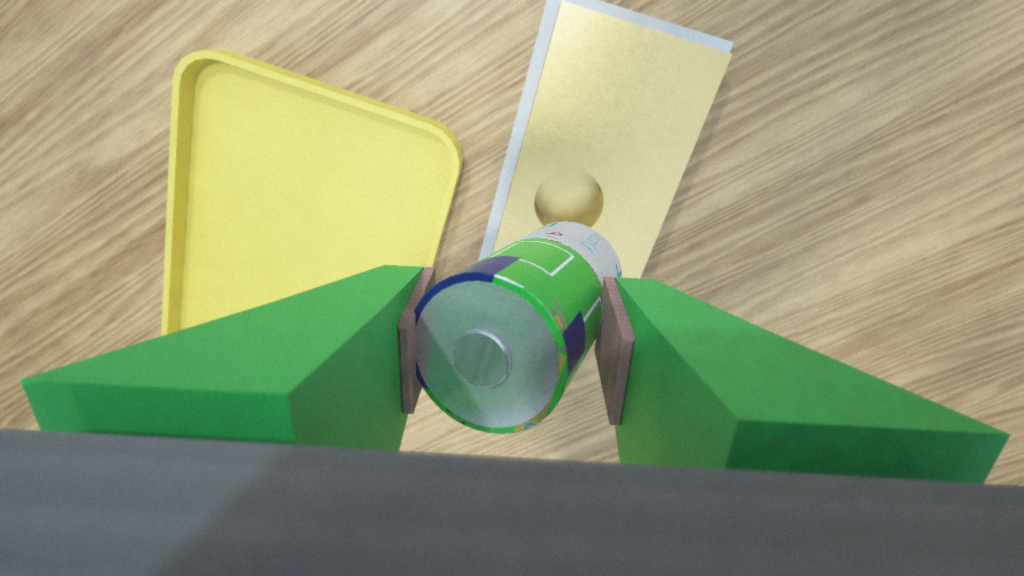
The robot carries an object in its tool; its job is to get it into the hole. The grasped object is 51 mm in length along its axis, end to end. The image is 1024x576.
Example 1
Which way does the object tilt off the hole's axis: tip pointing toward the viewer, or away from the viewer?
away

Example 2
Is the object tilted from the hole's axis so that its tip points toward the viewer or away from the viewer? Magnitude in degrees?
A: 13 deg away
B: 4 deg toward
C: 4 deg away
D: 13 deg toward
A

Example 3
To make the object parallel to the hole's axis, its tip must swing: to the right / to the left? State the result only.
left

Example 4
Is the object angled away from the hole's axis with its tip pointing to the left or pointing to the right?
right

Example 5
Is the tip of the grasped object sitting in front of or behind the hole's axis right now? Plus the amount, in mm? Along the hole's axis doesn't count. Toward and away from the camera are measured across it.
8 mm in front

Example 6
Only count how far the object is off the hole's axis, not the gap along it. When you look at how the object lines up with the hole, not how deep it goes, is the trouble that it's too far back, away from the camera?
No

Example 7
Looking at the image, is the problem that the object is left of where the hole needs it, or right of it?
It's left of it.

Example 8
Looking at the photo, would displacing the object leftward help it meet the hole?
No

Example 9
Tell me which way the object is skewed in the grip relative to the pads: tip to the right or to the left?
right
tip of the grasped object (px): (567, 276)
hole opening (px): (568, 203)
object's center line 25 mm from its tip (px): (534, 307)
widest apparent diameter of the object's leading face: 111 px
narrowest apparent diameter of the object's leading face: 104 px
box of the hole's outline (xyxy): [534, 168, 603, 235]
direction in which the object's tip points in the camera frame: [0.34, -0.26, 0.90]
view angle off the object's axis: 20 deg
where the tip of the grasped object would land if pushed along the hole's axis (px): (553, 186)
